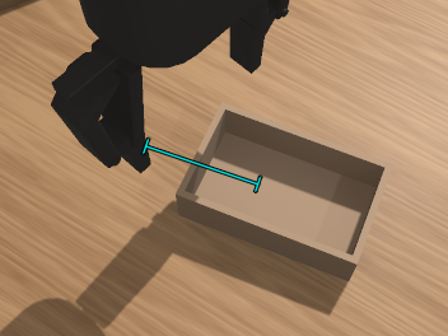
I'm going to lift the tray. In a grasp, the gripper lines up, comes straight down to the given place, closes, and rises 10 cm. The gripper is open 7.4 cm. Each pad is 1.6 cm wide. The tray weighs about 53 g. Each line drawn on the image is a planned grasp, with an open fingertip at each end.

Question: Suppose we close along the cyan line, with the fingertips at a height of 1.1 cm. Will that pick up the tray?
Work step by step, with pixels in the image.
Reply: Open fingertips: (145, 146) and (257, 184)
Way in: clear.
The fingers overlap it by 1.9 cm from their tips.
Width at the pads: 0.4 cm
Once gripped, the pads press on it head-on.
Weight: about 53 g
Center of mass: (283, 193), 5.3 cm horizontally from the middle of where it's gripped
The pads can hold that.
Answer: Yes
